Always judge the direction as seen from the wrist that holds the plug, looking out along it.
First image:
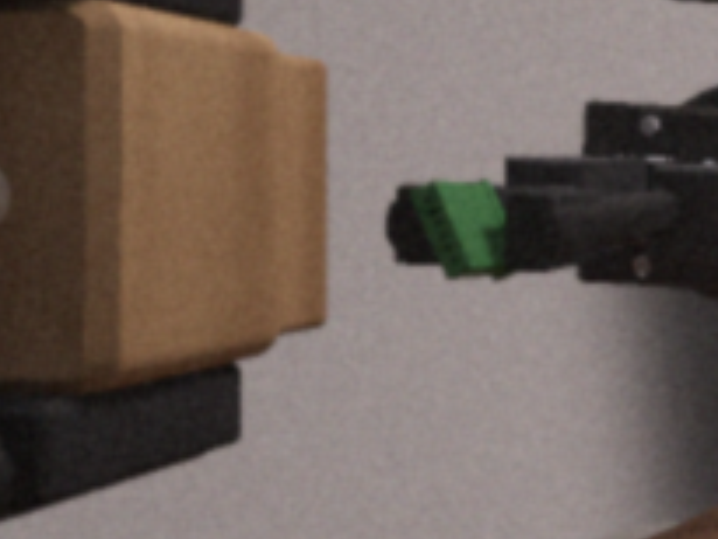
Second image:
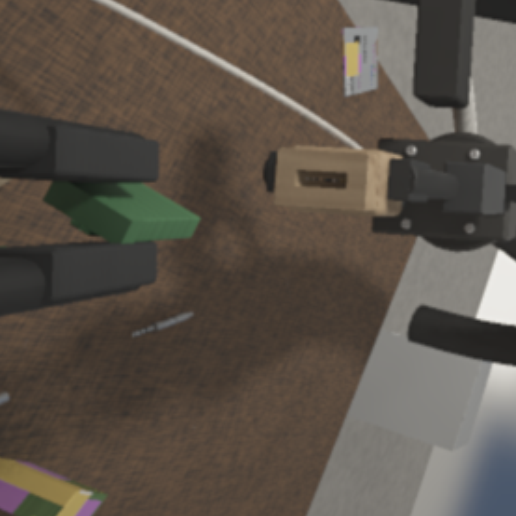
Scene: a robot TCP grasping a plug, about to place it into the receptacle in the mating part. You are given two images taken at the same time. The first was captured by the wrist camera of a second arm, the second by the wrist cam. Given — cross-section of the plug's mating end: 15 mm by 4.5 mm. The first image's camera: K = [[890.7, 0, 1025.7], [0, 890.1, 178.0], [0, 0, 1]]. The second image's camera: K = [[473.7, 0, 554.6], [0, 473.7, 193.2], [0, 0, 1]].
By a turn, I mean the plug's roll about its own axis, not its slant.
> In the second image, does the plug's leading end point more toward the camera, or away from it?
away
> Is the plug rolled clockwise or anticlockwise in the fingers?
clockwise
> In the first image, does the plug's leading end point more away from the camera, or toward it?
toward
